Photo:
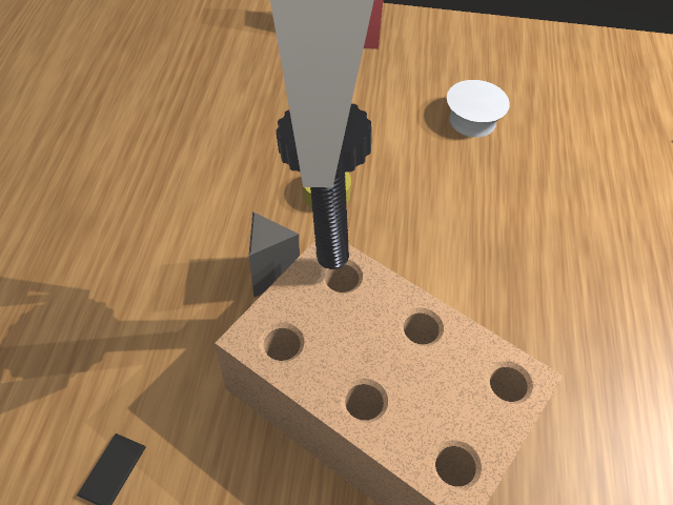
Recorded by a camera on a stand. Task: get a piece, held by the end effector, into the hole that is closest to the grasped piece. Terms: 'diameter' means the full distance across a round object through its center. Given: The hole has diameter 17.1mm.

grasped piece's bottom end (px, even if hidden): (333, 257)
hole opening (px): (341, 275)
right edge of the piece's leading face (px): (347, 258)
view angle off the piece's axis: 41 deg
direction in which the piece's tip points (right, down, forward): [0.04, 0.67, 0.74]
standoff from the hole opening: 9.7 mm
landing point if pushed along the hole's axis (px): (332, 269)
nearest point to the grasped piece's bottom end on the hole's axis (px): (342, 264)
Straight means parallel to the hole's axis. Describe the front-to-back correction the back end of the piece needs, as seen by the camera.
Leaning toward the camera
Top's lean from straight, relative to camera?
6° away from the camera.
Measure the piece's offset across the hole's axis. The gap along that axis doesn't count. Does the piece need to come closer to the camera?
Yes.
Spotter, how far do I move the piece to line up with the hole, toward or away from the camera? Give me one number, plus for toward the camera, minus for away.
+3.7 mm
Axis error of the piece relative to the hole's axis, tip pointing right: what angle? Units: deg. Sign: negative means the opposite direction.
5
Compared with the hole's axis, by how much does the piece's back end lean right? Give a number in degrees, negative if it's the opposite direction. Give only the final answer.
-5
